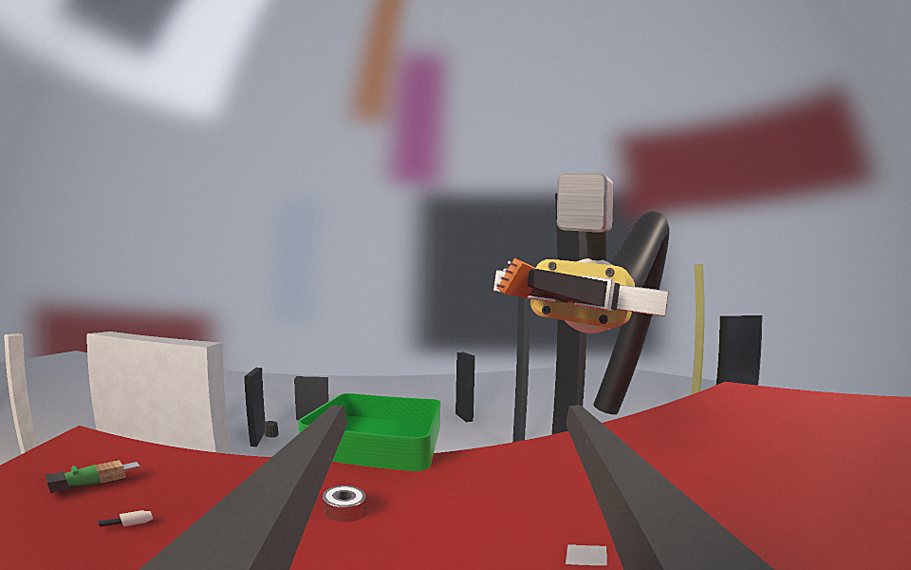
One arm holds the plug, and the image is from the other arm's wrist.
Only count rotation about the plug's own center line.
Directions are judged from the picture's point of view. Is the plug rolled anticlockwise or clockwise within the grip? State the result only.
clockwise
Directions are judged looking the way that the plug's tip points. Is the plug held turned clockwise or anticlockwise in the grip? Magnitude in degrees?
24° anticlockwise
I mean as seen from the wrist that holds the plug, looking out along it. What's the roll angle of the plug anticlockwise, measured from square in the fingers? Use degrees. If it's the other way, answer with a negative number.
24
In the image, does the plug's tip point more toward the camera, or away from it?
toward
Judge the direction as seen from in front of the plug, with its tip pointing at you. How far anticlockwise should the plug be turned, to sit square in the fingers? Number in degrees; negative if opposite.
24
